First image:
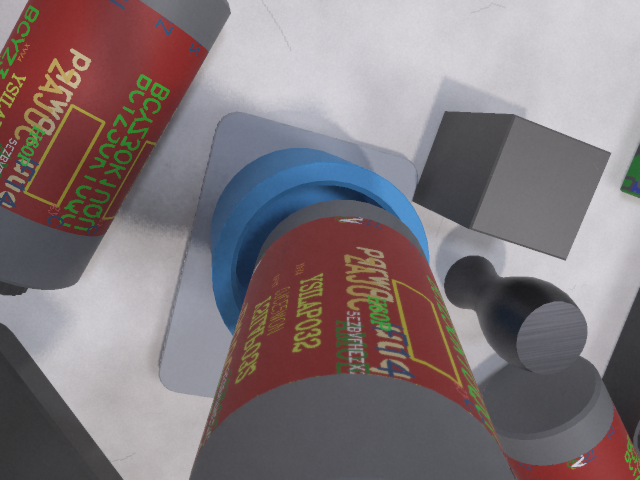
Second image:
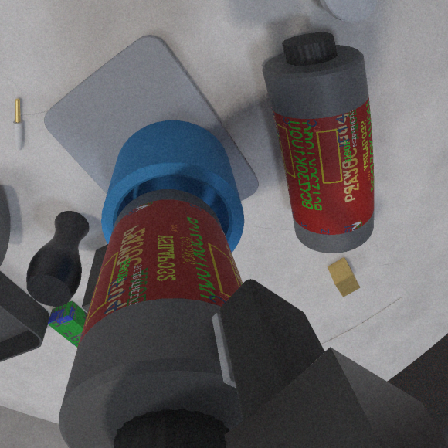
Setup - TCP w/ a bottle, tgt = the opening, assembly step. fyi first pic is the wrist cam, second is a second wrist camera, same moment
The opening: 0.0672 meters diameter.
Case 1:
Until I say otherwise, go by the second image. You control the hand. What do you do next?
Swing the bottle's rear end 14° away from the camera, pivoting on its leading end. Shift the bottle 3.0 mm right and 3.1 mm towards the camera. Then push it straight in.
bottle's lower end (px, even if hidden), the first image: (341, 280)
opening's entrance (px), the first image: (324, 273)
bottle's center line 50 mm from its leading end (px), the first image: (343, 355)
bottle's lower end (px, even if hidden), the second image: (167, 241)
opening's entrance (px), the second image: (172, 227)
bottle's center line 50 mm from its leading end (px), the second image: (168, 287)
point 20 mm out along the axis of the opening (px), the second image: (172, 249)
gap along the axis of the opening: 9.3 mm
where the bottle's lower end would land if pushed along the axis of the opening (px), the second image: (167, 231)
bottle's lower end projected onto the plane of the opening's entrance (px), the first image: (335, 273)
